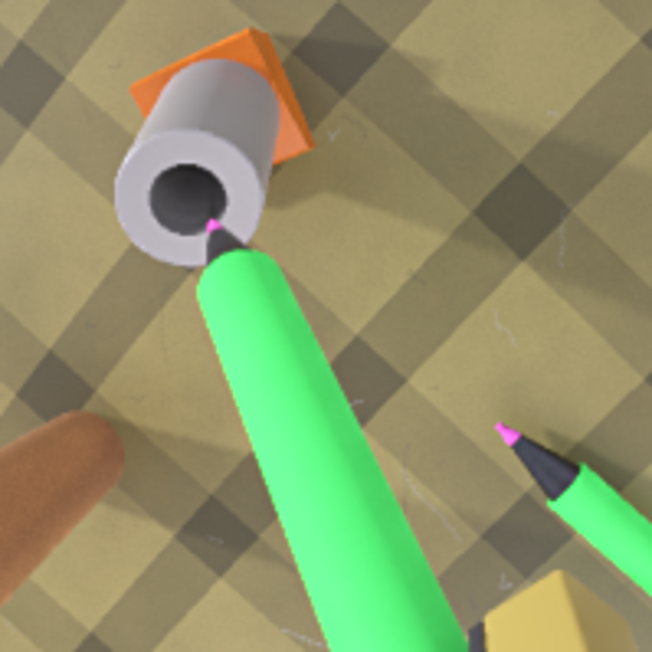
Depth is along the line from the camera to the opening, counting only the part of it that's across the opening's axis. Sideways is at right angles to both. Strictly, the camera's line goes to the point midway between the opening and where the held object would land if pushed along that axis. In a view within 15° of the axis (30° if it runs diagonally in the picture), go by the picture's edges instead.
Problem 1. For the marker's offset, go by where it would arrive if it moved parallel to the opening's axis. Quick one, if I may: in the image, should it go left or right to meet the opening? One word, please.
left

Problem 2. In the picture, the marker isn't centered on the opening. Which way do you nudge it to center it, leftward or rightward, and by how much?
Leftward, 5.0 mm

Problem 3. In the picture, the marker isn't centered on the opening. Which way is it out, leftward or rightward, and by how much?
Rightward, 5.0 mm

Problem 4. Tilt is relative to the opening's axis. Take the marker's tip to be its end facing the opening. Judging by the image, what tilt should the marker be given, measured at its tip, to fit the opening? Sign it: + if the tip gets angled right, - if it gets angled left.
18°

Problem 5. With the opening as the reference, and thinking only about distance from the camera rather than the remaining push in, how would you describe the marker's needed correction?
Further from the camera
